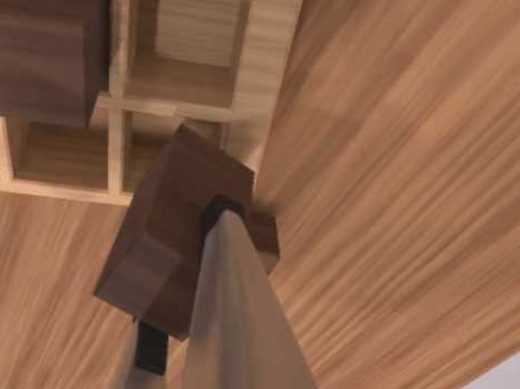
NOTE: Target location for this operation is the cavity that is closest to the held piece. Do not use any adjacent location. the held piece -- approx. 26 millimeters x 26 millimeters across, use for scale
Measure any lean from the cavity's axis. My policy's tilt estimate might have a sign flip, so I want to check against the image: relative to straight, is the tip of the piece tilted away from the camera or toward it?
The tip is tilted away from the camera.
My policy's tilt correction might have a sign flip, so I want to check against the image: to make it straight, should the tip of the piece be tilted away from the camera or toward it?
The tip should be tilted toward the camera.
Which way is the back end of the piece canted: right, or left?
It's canted left.
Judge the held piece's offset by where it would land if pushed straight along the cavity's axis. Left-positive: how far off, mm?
-7.4 mm
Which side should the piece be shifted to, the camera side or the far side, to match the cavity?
The camera side, 0.9 mm.
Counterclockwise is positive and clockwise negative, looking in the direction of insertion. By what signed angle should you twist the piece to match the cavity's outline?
+25°
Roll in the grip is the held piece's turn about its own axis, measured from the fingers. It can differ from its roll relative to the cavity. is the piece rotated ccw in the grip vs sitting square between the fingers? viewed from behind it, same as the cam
no
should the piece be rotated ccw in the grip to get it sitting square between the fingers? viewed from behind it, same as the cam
yes
